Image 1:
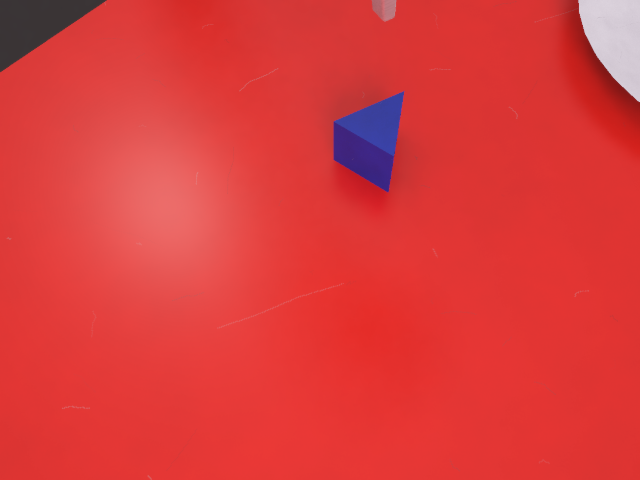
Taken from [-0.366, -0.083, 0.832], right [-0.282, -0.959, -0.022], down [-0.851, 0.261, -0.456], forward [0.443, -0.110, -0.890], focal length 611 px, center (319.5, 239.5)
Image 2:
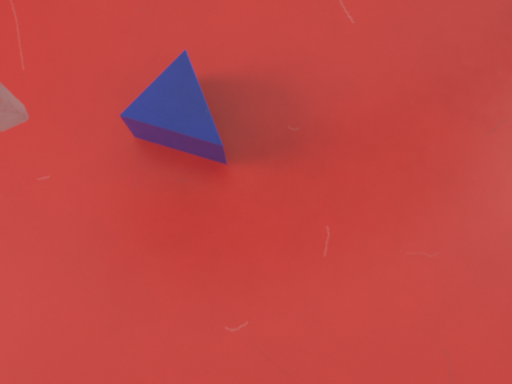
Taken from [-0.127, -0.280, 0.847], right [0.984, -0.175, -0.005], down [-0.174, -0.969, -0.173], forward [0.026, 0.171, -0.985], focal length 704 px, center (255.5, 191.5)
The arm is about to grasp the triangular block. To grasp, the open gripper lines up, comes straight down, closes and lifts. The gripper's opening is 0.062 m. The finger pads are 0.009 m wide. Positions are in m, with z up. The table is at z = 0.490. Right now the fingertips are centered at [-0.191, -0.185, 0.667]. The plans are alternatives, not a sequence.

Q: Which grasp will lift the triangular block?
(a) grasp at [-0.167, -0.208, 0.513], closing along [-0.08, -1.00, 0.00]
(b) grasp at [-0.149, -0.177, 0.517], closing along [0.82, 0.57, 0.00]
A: (b)

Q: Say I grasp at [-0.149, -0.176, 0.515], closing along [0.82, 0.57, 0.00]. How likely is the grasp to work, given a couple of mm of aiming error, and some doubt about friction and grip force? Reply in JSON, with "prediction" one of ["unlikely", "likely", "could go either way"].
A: {"prediction": "likely"}

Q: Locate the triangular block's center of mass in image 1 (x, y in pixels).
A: [375, 142]
